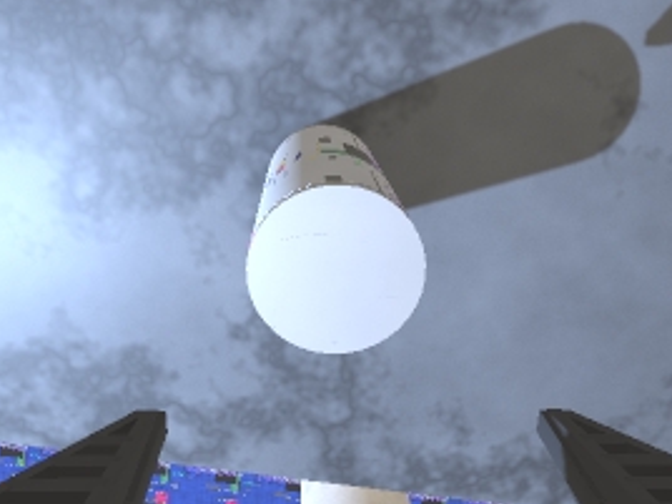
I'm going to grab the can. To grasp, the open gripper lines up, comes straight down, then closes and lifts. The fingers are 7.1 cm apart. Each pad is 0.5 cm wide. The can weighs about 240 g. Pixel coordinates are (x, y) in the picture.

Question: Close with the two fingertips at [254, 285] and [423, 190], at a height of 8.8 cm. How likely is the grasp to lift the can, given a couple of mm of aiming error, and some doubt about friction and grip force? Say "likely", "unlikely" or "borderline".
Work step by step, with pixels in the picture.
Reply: Way in: clear.
The fingers overlap it by 4.6 cm from their tips.
Width at the pads: 5.2 cm
Once gripped, the pads press on it about 5° from head-on.
Weight: about 240 g
Center of mass: [327, 214], 0.5 cm horizontally from the middle of where it's gripped
The pads can hold that.
Answer: likely
